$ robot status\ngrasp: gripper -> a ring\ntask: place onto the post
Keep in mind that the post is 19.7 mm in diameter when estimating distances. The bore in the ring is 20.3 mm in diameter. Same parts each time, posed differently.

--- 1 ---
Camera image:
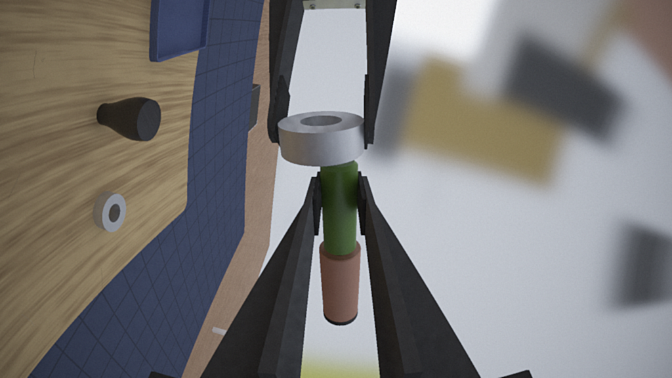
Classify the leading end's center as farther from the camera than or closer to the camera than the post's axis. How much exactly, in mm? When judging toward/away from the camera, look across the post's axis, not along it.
Closer, 1.2 mm
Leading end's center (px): [322, 150]
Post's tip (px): [338, 161]
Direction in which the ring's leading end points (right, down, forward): [0.03, 0.88, 0.47]

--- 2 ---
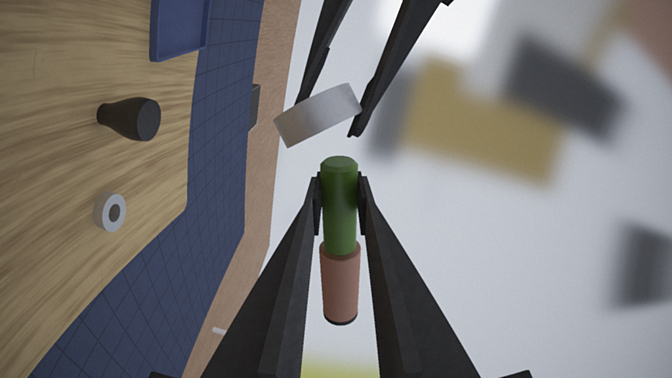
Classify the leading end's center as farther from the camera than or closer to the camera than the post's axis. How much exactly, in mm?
Farther, 0.1 mm
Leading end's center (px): [324, 129]
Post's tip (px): [338, 161]
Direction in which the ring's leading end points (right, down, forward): [0.44, 0.87, 0.21]

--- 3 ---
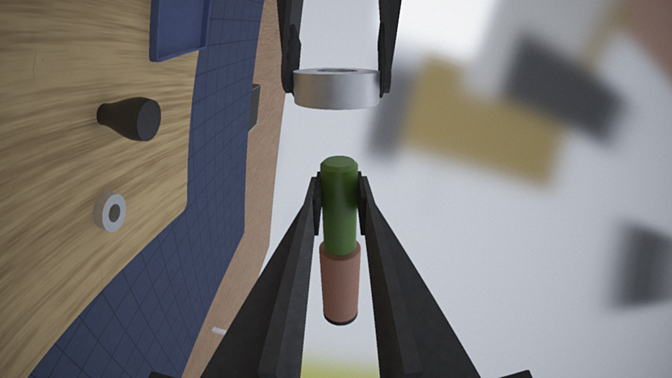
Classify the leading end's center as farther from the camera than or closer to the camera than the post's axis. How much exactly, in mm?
Farther, 4.2 mm
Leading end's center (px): [336, 101]
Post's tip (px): [338, 161]
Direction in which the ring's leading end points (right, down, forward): [0.00, 0.88, 0.47]

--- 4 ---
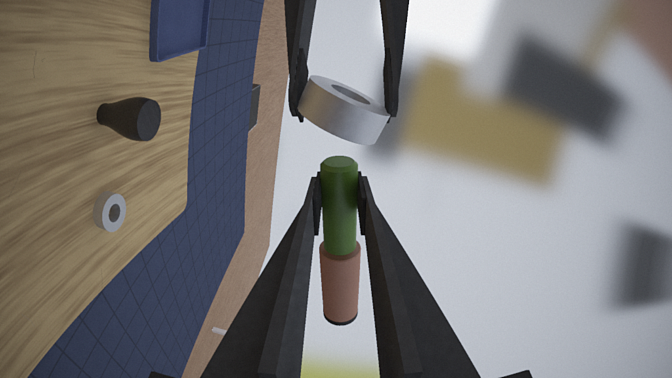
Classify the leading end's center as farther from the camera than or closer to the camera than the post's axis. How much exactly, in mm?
Closer, 1.6 mm
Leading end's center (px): [337, 122]
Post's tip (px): [338, 161]
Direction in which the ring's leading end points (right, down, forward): [-0.42, 0.78, 0.46]

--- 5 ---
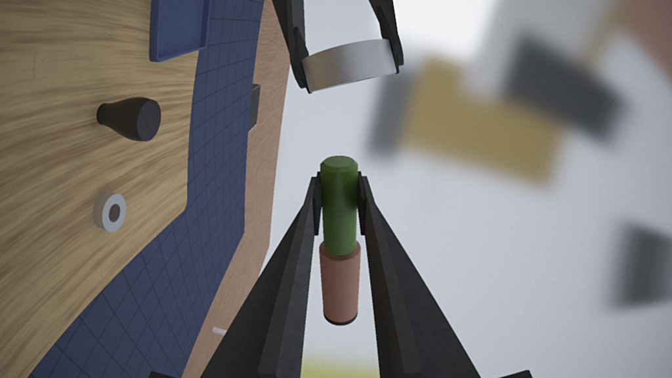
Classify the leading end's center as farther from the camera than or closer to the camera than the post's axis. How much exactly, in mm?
0.0 mm
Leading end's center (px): [353, 82]
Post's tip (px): [338, 161]
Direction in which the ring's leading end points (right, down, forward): [0.24, 0.92, 0.32]

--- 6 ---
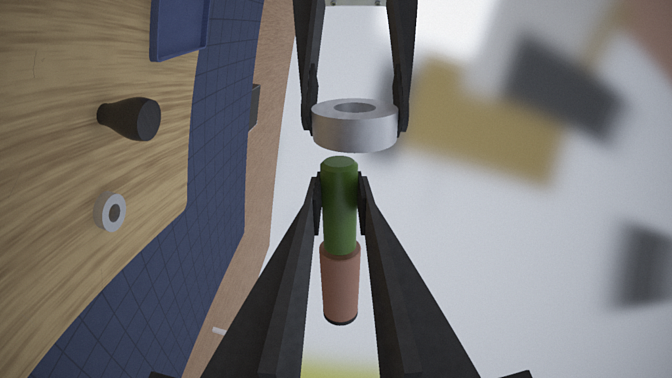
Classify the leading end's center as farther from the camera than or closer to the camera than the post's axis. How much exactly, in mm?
Farther, 0.4 mm
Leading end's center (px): [354, 137]
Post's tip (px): [338, 161]
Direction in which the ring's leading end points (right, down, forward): [0.02, 0.86, 0.50]

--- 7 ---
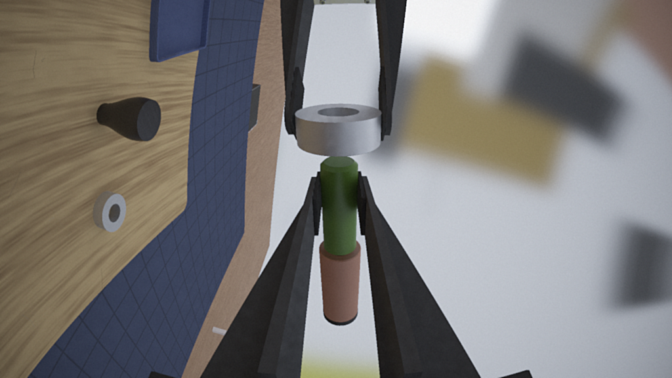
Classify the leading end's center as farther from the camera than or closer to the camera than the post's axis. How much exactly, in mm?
0.0 mm
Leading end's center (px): [338, 141]
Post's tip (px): [338, 161]
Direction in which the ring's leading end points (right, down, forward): [0.02, 0.88, 0.47]

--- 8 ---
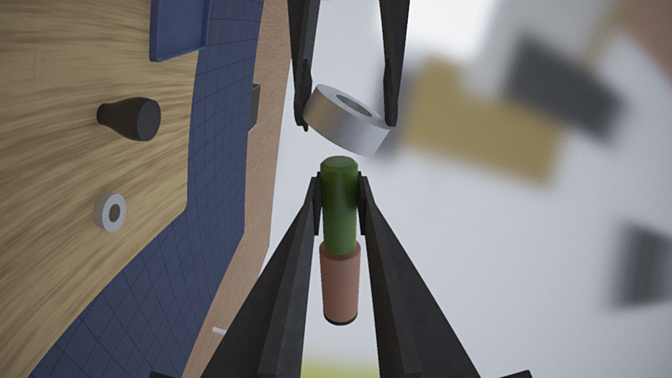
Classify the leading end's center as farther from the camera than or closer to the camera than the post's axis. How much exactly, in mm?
Farther, 1.8 mm
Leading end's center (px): [338, 131]
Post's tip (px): [338, 161]
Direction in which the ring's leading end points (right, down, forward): [-0.49, 0.75, 0.44]
